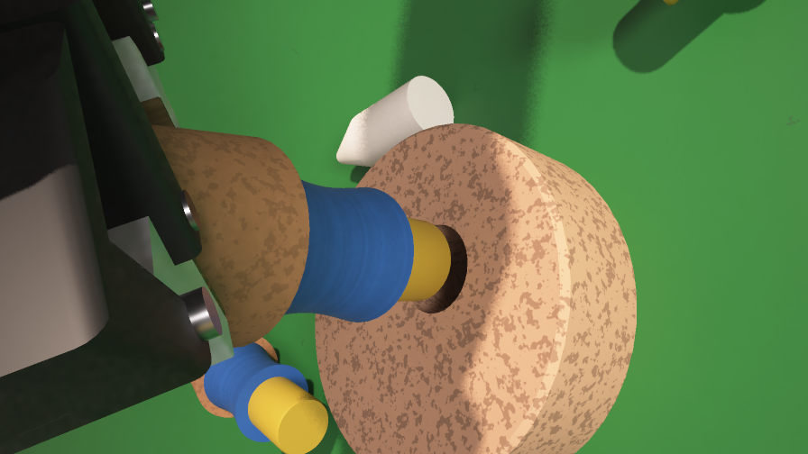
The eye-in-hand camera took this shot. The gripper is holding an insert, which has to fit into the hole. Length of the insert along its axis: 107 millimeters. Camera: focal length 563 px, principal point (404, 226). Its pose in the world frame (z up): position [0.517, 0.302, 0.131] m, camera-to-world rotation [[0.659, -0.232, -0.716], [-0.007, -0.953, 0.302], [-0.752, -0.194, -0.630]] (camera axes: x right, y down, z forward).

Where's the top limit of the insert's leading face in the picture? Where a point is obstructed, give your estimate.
(424, 223)

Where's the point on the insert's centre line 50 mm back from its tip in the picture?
(269, 244)

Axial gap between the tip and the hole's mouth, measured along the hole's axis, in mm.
5.0 mm

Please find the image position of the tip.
(417, 260)

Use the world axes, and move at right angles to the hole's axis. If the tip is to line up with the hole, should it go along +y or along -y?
-y

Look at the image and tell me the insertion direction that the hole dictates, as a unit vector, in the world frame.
[0.00, 0.00, -1.00]

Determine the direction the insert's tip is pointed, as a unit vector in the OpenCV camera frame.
[0.58, 0.11, 0.81]

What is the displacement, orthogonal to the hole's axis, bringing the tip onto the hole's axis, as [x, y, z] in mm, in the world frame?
[1.0, -1.6, 0.0]

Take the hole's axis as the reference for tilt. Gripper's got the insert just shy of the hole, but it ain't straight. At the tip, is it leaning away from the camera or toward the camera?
Away

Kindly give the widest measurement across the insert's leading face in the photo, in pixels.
76 px

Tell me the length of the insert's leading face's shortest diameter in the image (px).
63 px

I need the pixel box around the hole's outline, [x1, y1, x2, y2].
[404, 224, 467, 313]

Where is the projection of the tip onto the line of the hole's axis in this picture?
(420, 265)

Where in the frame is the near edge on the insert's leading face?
(450, 266)

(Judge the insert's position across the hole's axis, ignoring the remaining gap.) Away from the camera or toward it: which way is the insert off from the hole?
away

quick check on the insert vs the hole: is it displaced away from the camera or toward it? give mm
away from the camera, 1.5 mm

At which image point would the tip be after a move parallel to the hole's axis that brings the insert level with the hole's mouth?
(431, 263)

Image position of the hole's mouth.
(434, 268)
